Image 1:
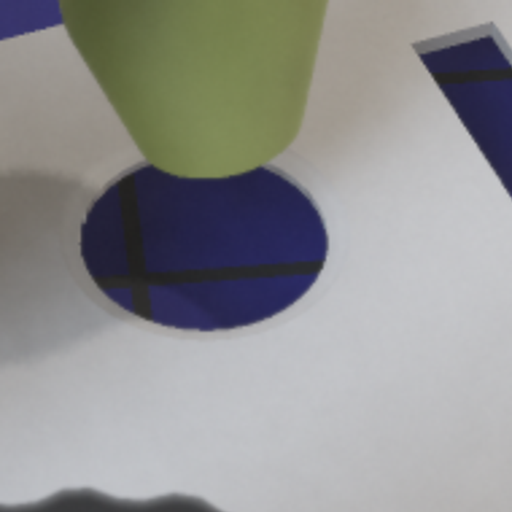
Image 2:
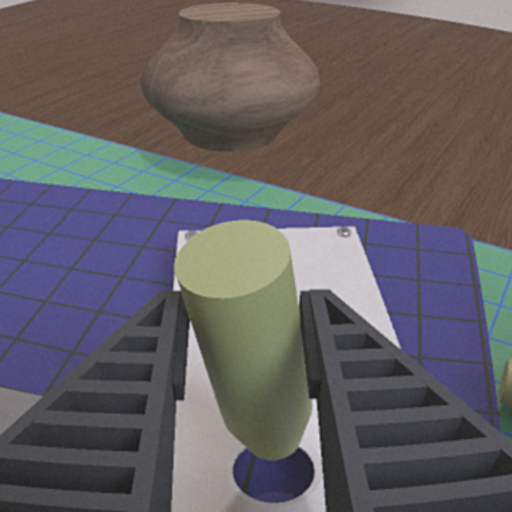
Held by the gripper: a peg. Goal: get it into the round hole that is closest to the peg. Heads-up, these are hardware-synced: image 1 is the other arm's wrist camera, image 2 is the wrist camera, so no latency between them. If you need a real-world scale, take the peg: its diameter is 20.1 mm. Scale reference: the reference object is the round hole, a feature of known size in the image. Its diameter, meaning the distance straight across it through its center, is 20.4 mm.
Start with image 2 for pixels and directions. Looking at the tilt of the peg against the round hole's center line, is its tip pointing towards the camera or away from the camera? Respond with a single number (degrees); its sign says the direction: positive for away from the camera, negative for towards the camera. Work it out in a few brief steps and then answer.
If it were straight, the peg would be seen about 40° from end-on
It's seen about 33° from end-on
Its top leans 40 - 33 = 7° towards the camera, so its tip points away from the camera
So: 7

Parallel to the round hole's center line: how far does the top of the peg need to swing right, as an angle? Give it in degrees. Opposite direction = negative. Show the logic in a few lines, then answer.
Tip at (274, 436)
50 mm back along its center line: (238, 283)
If it were straight, that would be at (281, 260)
The difference has a component of 41.2 px left
At about 5.53 px/mm, that's 41.2 / 5.53 = 7.5 mm
Its top leans asin(7.5 / 50) = 9° that way, so its tip points right
So: 9

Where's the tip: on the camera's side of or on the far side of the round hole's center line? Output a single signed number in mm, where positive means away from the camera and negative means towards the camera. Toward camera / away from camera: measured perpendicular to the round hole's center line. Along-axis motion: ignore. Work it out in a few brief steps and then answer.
Image 2: tip at (274, 436), round hole at (273, 468)
Image 1: tip at (219, 124), round hole at (204, 230)
Let g be the gap along the axis, d the offset away from image 2's camera, and s the offset to the right in image 2
s ≈ -0.3 mm
In image 2 it looks 7.6 mm out along the axis: 0.6 g + 0.8 d = 7.6
In image 1 it looks 1.0 mm across the axis (right is positive): 0.96 d + 0.28 s = 1.0
Solving: g = 11.2 mm, d = 1.1 mm
So: 1.1

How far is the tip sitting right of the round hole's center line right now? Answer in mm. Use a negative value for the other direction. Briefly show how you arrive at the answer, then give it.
Tip at (274, 436), round hole at (273, 468)
Gap along the axis ≈ 11.1 mm
Pushed straight in, it lands at (272, 464)
Its miss has a component of 1.3 px left
Scale that way ≈ 4.08 px/mm
Offset = 1.3 / 4.08 = 0.3 mm
So: -0.3
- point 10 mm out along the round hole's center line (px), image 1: (206, 139)
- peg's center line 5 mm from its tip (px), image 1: (210, 70)
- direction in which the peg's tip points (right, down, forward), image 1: [0.17, 0.64, 0.75]
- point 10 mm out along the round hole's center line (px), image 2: (275, 442)
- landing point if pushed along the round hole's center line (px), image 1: (216, 225)
